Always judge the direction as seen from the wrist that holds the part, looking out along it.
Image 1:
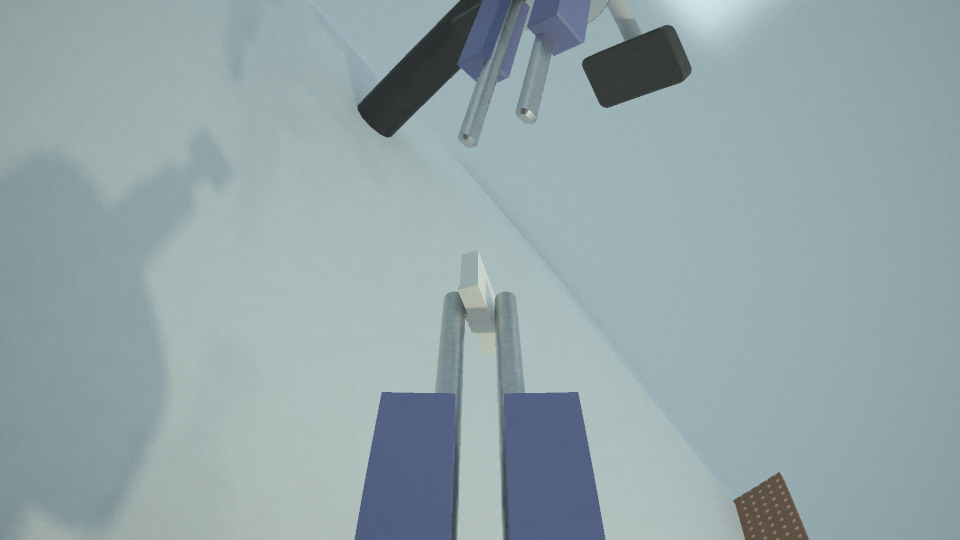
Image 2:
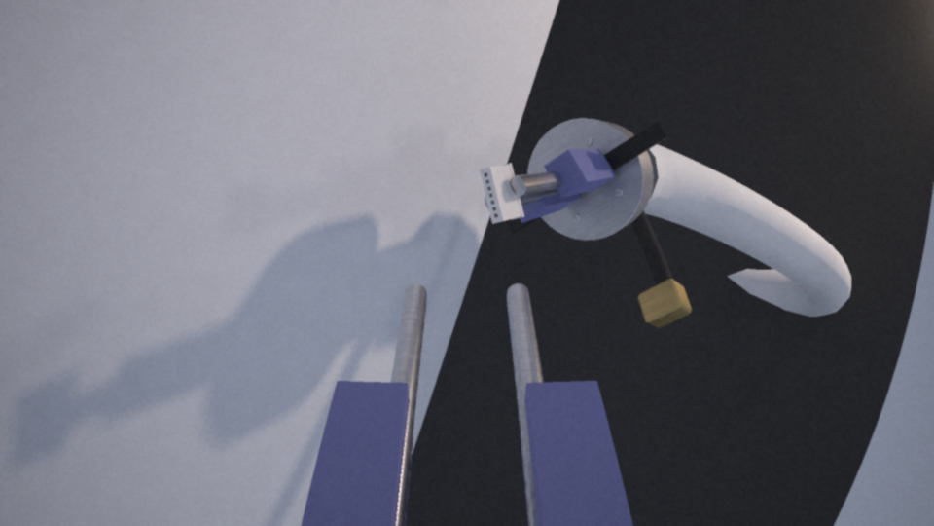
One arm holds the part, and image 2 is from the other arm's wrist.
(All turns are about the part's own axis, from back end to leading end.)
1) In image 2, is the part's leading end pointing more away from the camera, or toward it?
toward

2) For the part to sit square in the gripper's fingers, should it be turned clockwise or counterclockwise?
clockwise
